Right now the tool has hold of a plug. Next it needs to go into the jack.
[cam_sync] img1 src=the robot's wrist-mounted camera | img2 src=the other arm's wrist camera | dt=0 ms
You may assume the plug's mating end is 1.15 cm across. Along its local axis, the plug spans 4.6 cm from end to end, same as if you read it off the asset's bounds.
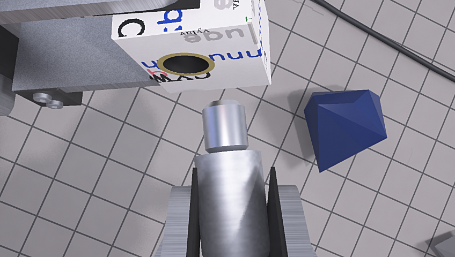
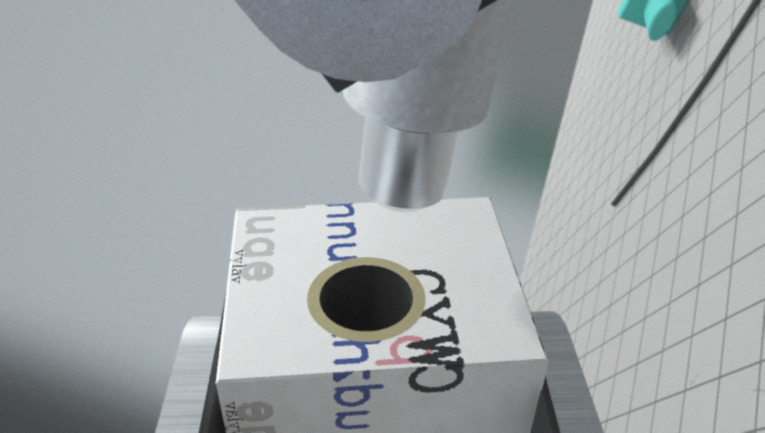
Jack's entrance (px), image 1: (186, 64)
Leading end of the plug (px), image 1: (222, 103)
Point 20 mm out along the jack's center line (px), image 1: (185, 137)
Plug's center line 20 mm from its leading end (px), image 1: (229, 177)
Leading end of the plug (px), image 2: (400, 194)
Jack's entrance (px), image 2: (366, 296)
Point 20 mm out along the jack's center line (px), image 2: (366, 170)
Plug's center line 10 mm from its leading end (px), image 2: (411, 127)
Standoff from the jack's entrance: 0.98 cm
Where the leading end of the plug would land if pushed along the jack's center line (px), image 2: (398, 250)
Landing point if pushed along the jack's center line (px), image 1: (222, 69)
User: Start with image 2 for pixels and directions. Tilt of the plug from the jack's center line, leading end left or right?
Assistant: Left
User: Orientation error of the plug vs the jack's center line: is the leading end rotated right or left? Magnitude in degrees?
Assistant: 6° left
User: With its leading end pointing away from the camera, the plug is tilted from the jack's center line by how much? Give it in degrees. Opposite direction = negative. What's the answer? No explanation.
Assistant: -4
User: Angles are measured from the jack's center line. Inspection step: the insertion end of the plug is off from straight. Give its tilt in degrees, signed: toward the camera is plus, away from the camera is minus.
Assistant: 4°
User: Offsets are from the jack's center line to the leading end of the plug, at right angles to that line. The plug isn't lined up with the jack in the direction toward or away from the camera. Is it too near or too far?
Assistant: Too far
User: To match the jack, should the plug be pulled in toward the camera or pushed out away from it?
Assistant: Pulled in
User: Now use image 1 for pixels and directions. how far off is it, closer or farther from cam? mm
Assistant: farther, 2.8 mm
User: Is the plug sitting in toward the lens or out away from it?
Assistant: out
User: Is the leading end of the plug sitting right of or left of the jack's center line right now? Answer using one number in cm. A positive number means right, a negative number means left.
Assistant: 0.98
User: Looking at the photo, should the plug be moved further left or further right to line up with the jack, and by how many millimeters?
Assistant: Further left, 9.8 mm
